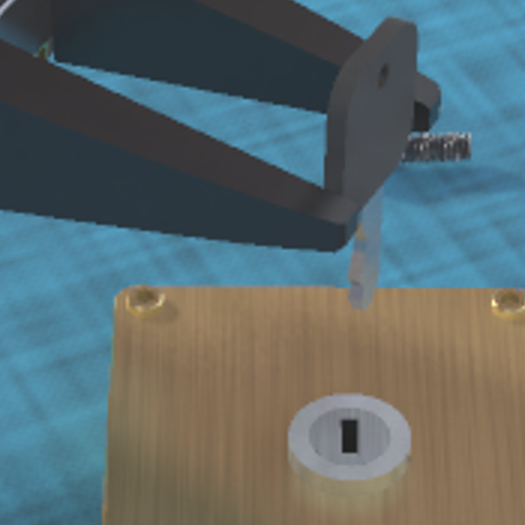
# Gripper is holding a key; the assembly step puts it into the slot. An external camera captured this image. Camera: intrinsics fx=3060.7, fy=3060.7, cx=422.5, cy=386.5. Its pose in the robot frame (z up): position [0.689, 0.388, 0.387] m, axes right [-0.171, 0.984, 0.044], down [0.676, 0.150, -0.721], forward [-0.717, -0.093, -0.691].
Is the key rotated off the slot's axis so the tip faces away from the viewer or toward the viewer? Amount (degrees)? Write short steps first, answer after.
If it were straight, the key would be seen about 48° from end-on
It's seen about 53° from end-on
Its rear end leans 53 - 48 = 5° away from the viewer, so its tip points toward the viewer
=> toward, 5°

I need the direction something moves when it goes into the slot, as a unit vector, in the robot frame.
[0.00, 0.00, -1.00]

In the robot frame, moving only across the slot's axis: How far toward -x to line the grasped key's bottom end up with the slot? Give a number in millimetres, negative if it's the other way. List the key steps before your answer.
Move to the right ≈ -1.0 mm, along [-0.16, 0.99, 0.00]
Move away from the viewer ≈ -0.1 mm, along [-0.99, -0.16, 0.00]
x: -1.0 × -0.16 + -0.1 × -0.99 = 0.3 mm
=> -0.3

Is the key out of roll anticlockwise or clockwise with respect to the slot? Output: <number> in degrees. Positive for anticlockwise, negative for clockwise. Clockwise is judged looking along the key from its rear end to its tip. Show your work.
Across its tip, its midline runs from (354, 303) to (367, 307)
Matched to the slot, that would run from (354, 305) to (368, 305)
So it's rolled about 26° clockwise
=> -26

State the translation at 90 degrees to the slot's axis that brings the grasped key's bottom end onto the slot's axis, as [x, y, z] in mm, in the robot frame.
[0.3, -1.0, 0.0]

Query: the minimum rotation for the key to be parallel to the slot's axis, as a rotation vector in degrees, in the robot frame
[0, 6, 0]

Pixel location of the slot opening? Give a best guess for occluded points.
(349, 436)

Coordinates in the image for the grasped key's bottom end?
(361, 305)

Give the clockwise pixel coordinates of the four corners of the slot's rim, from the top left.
(341, 419), (357, 419), (358, 453), (341, 453)

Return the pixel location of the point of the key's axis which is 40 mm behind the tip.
(372, 91)

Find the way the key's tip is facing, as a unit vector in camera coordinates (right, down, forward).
[-0.06, 0.79, 0.62]

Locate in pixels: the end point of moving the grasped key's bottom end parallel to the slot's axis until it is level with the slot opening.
(355, 436)

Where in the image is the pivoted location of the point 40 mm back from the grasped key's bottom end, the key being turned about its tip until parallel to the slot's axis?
(369, 106)
